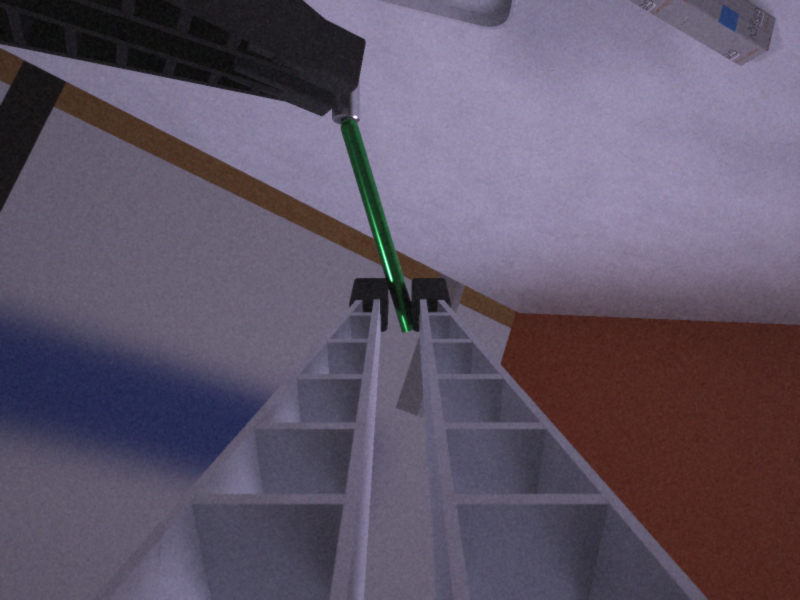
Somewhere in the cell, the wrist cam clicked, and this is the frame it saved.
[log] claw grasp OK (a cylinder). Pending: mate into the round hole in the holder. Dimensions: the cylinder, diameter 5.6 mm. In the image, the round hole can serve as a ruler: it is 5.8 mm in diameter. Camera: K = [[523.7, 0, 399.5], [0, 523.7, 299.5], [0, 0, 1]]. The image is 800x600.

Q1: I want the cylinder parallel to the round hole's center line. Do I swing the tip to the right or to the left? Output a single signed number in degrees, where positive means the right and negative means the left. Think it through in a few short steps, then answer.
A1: Tip at (346, 119)
50 mm back along its center line: (393, 275)
If it were straight, that would be at (346, 281)
The difference has a component of 47.9 px to the right
At about 3.22 px/mm, that's 47.9 / 3.22 = 14.9 mm
Its back end leans asin(14.9 / 50) = 17° that way, so its tip points to the left
Answer: 17
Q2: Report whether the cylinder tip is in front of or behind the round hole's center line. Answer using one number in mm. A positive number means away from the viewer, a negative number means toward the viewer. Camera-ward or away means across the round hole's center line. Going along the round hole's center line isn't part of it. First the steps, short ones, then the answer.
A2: Tip at (346, 119), round hole at (346, 120)
Gap along the axis ≈ 0.3 mm
Pushed straight in, it lands at (346, 118)
Its miss has a component of 2.8 px toward the viewer
Scale that way ≈ 1.17 px/mm
Offset = 2.8 / 1.17 = 2.4 mm
Answer: -2.4
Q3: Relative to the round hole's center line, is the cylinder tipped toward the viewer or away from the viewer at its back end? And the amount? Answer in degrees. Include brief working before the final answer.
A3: If it were straight, the cylinder would be seen about 70° from end-on
It's seen about 76° from end-on
Its back end leans 76 - 70 = 6° away from the viewer, so its tip points toward the viewer
Answer: Away, 6°
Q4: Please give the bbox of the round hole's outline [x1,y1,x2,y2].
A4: [336, 117, 355, 124]
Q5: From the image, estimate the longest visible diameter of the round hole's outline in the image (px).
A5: 19 px
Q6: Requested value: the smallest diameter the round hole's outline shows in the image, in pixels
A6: 7 px
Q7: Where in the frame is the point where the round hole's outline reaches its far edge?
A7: (346, 124)
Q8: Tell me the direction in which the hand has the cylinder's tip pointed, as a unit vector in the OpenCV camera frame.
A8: [-0.29, -0.95, -0.10]
